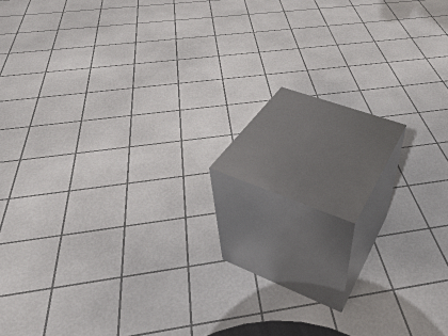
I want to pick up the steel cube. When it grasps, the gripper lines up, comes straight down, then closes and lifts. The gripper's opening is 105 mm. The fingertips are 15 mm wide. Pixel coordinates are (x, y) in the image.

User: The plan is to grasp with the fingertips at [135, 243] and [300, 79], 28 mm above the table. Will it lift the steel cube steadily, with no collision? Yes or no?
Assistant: No
